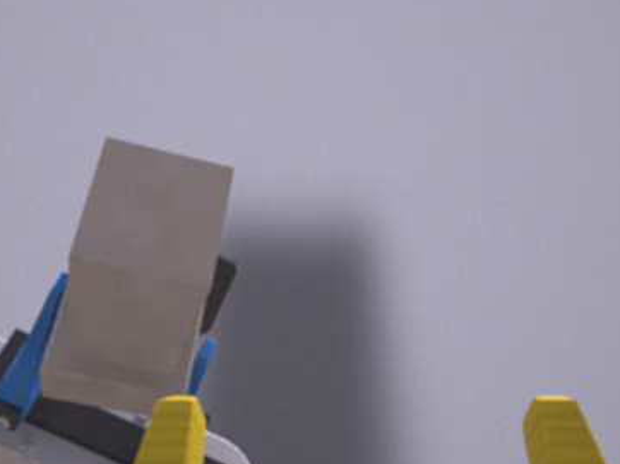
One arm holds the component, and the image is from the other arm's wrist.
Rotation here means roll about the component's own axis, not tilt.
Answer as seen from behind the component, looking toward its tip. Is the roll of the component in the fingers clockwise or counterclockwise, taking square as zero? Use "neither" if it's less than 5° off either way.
clockwise
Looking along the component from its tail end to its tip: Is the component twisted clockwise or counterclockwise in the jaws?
clockwise
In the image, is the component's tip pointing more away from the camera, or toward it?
toward
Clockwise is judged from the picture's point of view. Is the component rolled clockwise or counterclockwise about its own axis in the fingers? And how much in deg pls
12° counterclockwise
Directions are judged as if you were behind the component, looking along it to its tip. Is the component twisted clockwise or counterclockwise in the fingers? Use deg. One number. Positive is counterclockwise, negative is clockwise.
-12
